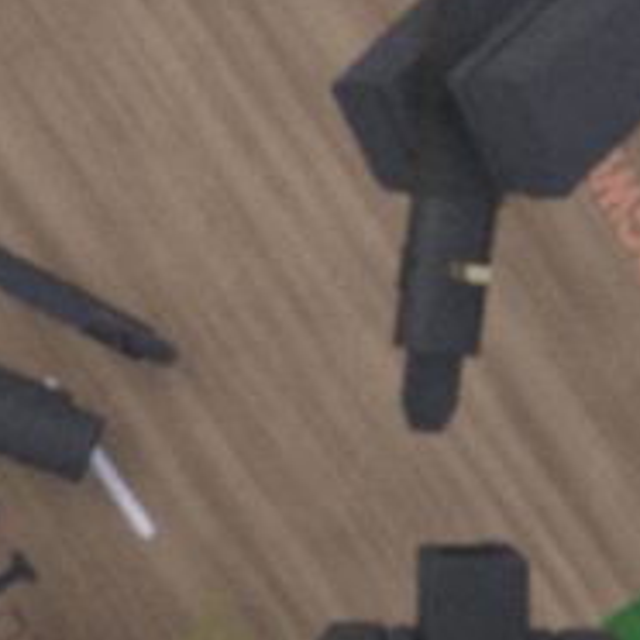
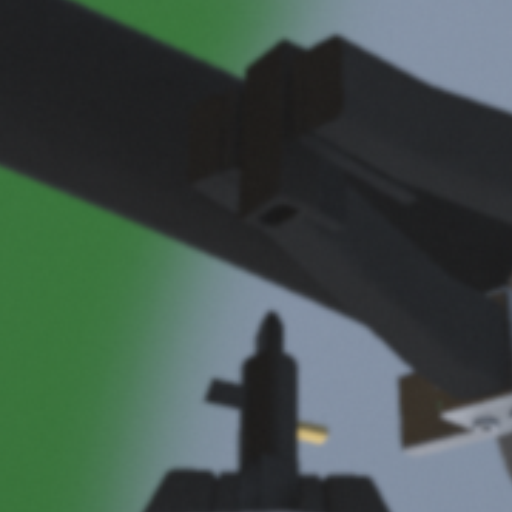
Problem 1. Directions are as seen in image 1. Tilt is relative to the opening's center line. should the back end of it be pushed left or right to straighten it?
left
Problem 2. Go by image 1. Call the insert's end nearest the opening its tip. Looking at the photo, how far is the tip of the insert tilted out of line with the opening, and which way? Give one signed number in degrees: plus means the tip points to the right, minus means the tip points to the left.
-7°
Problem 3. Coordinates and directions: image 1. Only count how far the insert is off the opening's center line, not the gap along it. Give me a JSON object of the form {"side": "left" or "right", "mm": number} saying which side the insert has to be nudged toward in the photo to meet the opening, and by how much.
{"side": "right", "mm": 4.4}
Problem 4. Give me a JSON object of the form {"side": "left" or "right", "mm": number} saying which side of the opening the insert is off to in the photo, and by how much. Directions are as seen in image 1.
{"side": "left", "mm": 4.4}
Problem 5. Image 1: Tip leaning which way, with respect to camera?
Toward the camera.
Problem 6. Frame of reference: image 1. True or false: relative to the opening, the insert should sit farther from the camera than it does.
True
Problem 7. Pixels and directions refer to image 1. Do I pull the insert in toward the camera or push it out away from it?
Push it out away from the camera, 3.7 mm.
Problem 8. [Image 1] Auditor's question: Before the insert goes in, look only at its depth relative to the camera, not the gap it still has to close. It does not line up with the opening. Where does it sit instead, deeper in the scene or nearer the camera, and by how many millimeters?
Nearer the camera, 3.7 mm
